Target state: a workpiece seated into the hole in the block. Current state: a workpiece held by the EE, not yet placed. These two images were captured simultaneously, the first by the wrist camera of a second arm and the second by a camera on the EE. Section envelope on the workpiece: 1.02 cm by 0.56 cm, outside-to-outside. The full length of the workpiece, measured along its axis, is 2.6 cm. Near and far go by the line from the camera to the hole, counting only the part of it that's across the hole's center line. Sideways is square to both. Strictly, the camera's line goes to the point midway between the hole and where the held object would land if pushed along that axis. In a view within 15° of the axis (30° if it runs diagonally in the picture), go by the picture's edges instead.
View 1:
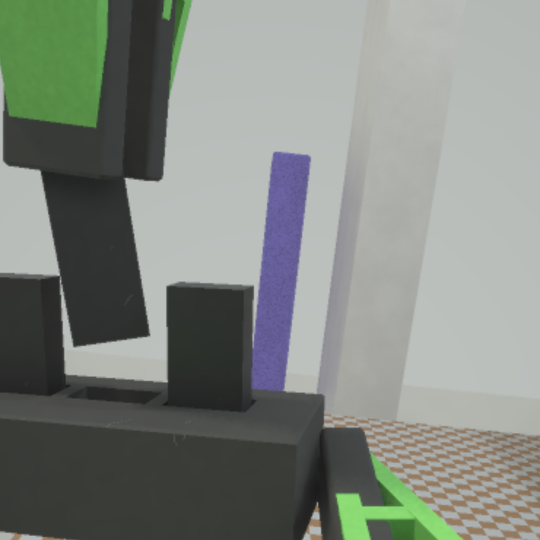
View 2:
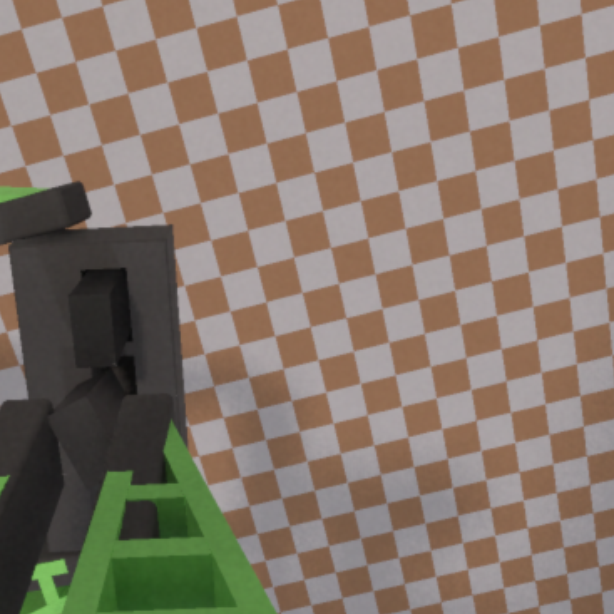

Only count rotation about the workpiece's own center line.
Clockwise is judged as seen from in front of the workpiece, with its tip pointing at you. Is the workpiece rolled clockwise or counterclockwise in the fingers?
clockwise

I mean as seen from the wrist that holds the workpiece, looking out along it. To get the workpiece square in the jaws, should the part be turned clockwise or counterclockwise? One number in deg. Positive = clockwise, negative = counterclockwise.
+25
